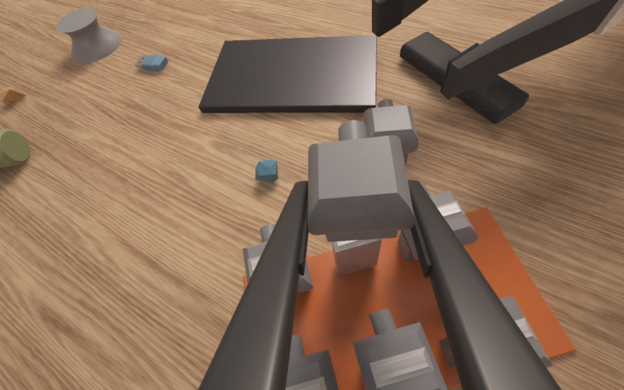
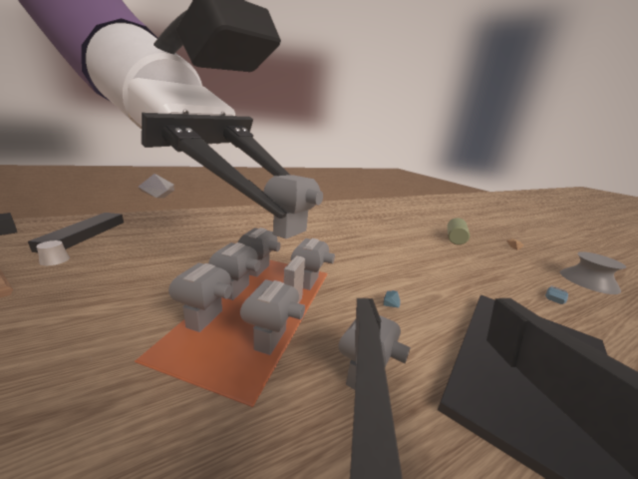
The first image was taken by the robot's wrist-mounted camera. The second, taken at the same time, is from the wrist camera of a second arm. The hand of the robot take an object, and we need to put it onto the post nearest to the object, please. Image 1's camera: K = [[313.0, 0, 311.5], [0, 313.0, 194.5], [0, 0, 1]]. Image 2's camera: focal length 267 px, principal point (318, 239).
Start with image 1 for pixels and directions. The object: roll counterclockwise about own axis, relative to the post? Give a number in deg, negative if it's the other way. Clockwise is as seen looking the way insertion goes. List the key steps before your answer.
Across its bottom, its midline runs from (326, 227) to (395, 222)
Matched to the post, that would run from (328, 234) to (393, 215)
So it's rolled about 14° clockwise
So: -14
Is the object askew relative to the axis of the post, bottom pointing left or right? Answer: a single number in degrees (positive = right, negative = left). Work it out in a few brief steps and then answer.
Bottom at (360, 225)
30 mm back along its center line: (356, 186)
If it were straight, that would be at (362, 184)
The difference has a component of 5.3 px left
At about 3.24 px/mm, that's 5.3 / 3.24 = 1.6 mm
Its rear end leans asin(1.6 / 30) = 3° that way, so its bottom points right
So: 3
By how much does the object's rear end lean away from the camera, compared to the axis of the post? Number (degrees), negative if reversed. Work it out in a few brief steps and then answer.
If it were straight, the object would be seen about 25° from end-on
It's seen about 24° from end-on
Its rear end leans 25 - 24 = 1° closer to the camera, so its bottom points farther from the camera
So: -1
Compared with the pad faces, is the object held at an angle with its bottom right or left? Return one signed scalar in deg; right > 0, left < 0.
5
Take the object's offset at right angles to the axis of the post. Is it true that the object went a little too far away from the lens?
No
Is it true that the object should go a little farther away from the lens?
Yes
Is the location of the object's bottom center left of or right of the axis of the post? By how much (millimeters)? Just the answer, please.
right, 1.7 mm
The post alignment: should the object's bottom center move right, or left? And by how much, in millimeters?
left, 1.7 mm
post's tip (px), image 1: (356, 236)
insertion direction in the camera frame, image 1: [0.11, 0.50, 0.86]
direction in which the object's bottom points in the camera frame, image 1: [0.17, 0.48, 0.86]
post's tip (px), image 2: (295, 261)
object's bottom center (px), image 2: (290, 232)
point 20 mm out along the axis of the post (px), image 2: (296, 237)
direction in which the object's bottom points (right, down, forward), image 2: [-0.10, 0.93, 0.34]
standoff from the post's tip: 23.1 mm
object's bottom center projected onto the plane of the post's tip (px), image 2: (289, 259)
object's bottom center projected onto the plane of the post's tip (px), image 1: (359, 246)
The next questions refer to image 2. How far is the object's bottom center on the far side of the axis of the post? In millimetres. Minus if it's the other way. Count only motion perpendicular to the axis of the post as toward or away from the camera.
1.9
